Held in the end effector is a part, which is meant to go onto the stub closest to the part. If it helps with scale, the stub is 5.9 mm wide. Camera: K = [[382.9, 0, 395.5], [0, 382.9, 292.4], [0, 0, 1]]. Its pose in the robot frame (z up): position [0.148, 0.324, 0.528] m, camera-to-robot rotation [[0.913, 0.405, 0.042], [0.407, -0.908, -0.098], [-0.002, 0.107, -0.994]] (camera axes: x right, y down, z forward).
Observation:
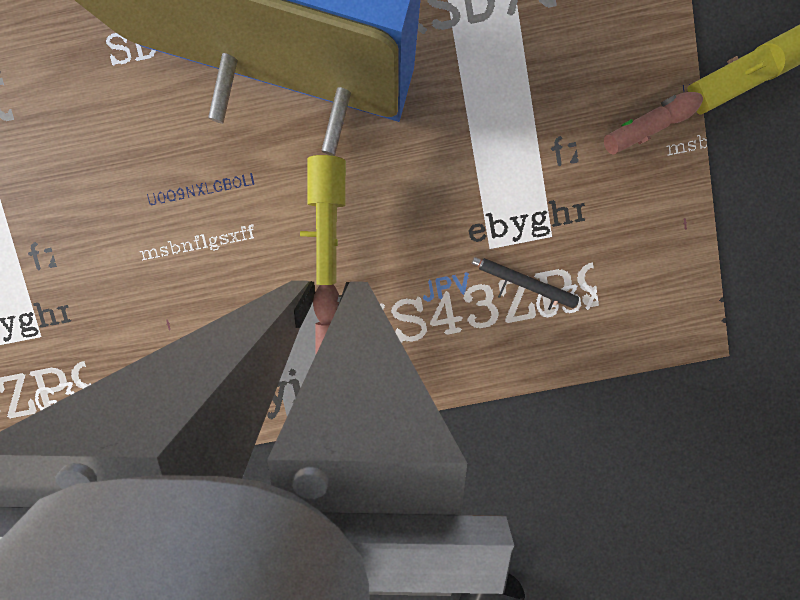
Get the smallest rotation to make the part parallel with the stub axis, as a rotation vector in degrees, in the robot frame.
[0, 0, -15]
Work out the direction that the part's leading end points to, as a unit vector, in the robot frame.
[-0.39, 0.92, 0.00]
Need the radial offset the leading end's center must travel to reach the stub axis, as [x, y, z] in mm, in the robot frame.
[0.3, 0.0, 1.6]
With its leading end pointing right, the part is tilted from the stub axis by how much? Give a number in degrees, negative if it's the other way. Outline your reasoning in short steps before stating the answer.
Leading end at (326, 159)
50 mm back along its center line: (326, 277)
If it were straight, that would be at (297, 273)
The difference has a component of 28.9 px right
At about 2.34 px/mm, that's 28.9 / 2.34 = 12.4 mm
Its tail end leans asin(12.4 / 50) = 14° that way, so its leading end points left
Answer: -14
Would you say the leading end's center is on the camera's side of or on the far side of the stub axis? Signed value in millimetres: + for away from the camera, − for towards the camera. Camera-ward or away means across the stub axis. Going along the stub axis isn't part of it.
+1.6
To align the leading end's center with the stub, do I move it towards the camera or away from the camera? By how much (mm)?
1.6 mm towards
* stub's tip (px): (328, 153)
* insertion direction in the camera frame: [0.27, -0.96, -0.10]
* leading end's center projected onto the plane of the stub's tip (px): (328, 153)
